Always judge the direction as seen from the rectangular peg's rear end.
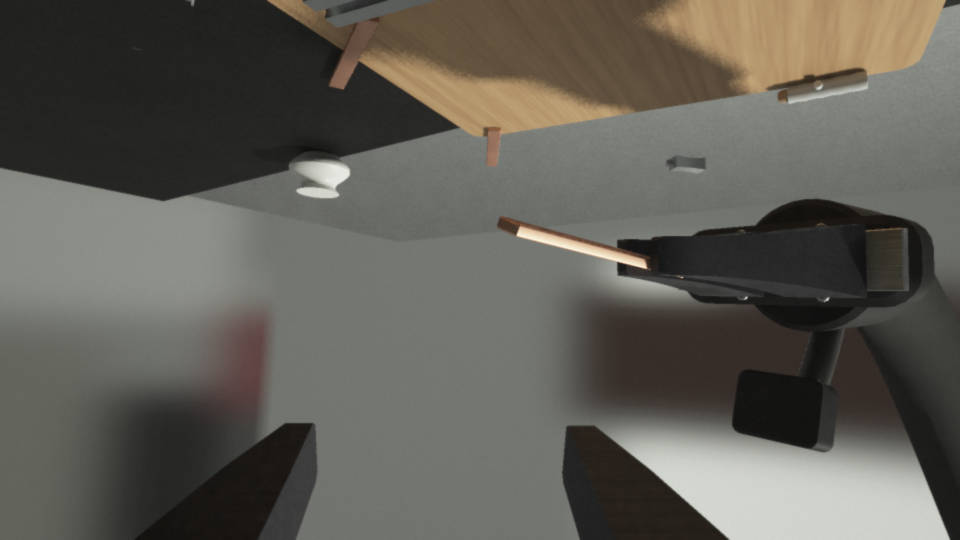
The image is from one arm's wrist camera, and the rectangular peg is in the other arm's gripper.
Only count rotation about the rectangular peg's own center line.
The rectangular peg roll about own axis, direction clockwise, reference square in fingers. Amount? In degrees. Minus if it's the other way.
-21
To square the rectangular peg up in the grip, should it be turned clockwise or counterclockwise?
clockwise
